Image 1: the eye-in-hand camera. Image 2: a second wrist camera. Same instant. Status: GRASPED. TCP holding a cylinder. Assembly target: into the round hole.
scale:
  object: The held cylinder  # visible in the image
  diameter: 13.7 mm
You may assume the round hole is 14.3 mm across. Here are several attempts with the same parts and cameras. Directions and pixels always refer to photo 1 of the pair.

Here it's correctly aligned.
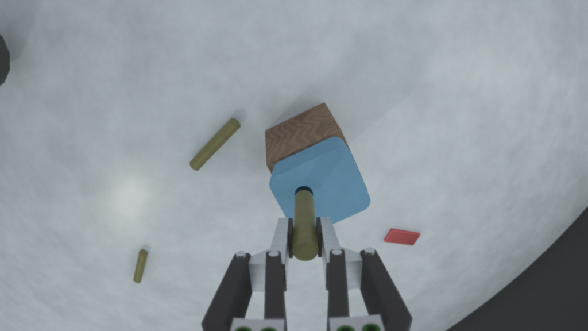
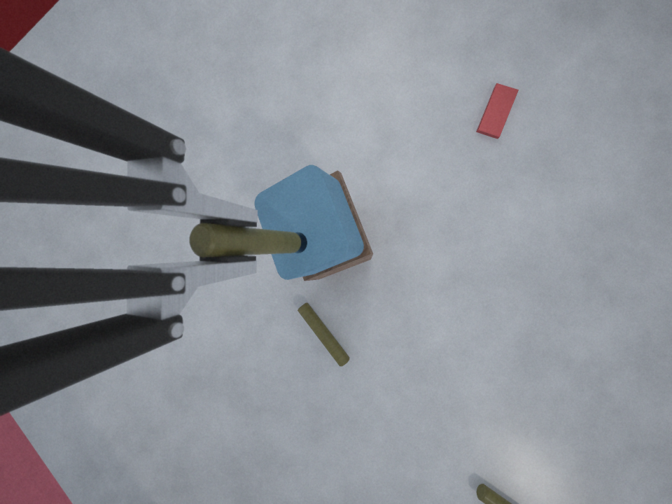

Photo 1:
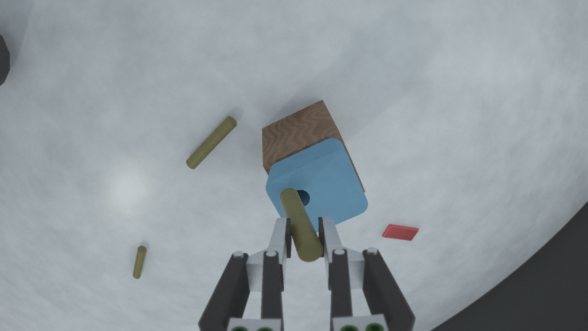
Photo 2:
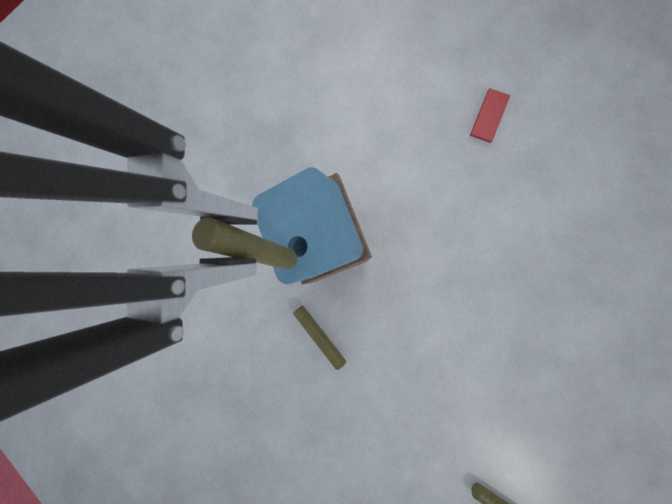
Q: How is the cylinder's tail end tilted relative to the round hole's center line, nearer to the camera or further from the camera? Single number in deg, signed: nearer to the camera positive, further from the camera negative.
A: 0

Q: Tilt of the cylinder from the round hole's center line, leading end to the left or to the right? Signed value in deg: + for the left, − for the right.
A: 11

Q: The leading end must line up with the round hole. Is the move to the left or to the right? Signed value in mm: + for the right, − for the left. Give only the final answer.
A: 9
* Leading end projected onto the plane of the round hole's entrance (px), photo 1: (289, 193)

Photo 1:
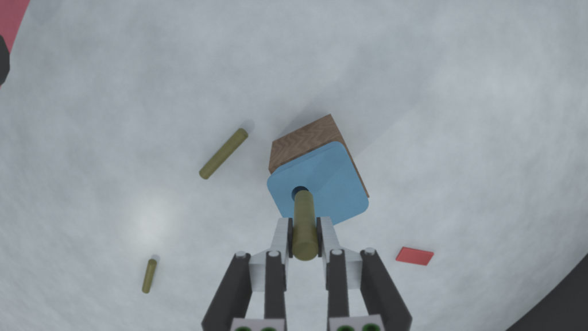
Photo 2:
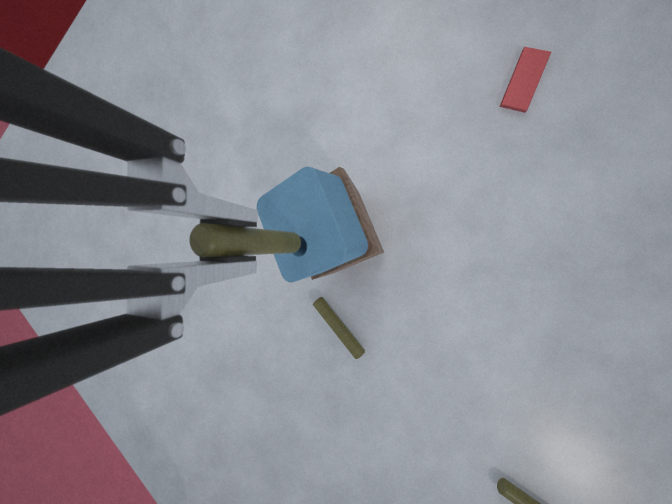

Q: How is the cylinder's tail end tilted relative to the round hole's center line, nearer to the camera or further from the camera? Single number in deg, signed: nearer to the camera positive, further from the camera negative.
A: -5

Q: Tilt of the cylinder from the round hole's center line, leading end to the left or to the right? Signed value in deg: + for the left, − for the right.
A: 7

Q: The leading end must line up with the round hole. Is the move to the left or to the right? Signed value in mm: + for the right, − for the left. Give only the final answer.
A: -3
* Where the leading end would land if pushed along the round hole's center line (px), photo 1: (304, 195)

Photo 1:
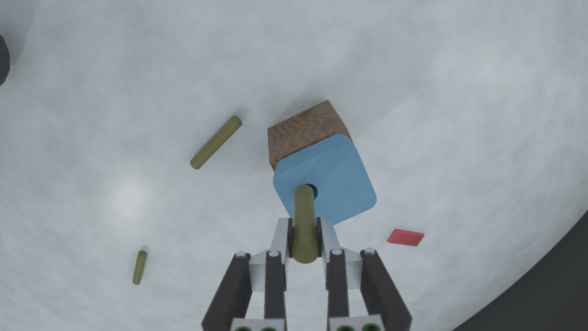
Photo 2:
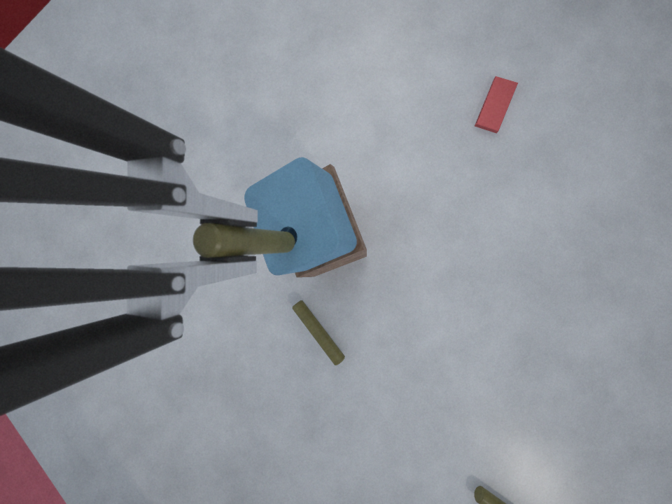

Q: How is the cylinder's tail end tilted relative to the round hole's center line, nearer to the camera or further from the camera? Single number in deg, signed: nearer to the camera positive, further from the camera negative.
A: -6

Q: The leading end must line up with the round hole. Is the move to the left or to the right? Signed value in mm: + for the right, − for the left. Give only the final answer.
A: 3
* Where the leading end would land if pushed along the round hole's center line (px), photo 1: (303, 191)

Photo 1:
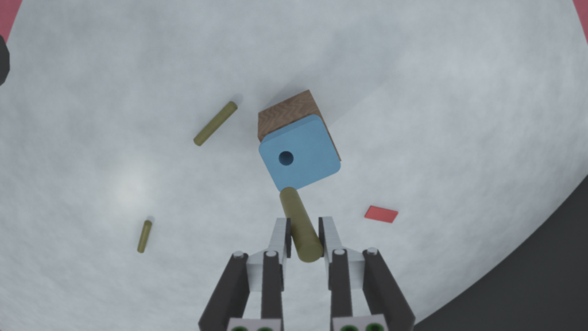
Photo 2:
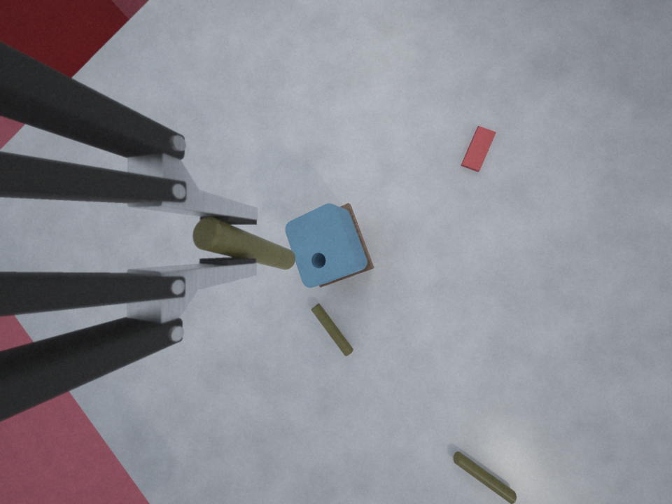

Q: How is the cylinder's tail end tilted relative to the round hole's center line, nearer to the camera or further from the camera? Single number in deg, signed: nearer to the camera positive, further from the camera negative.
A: -2

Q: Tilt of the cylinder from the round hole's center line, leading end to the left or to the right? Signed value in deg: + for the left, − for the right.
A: 12

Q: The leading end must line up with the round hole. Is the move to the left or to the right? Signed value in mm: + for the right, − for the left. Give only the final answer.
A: -6
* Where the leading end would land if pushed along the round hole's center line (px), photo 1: (291, 167)

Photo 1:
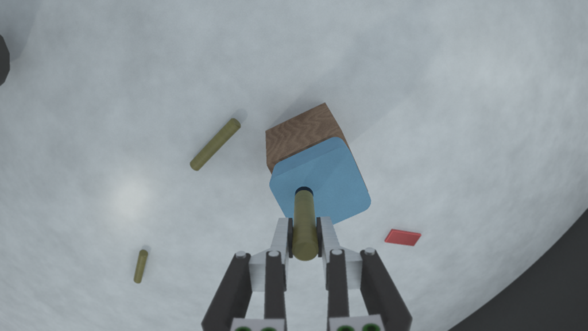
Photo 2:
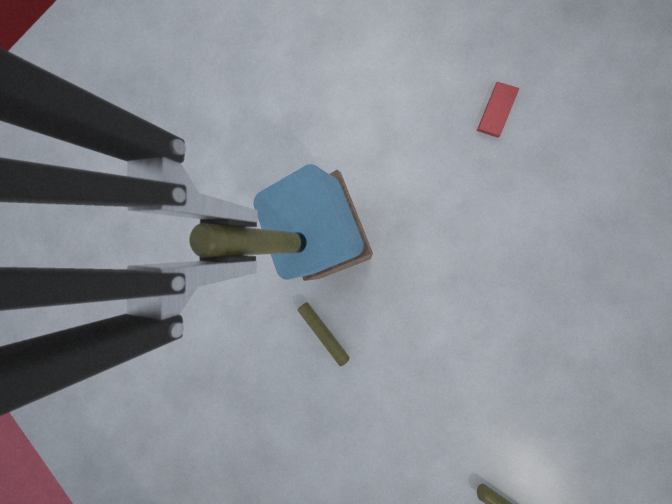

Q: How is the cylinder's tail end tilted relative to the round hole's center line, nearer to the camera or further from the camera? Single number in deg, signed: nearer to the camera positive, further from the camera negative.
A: 0

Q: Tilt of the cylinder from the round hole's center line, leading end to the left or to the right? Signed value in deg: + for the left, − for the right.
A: 0

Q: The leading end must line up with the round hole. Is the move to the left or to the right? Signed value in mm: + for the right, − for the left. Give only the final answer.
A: 0
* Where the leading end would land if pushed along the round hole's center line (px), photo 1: (303, 195)
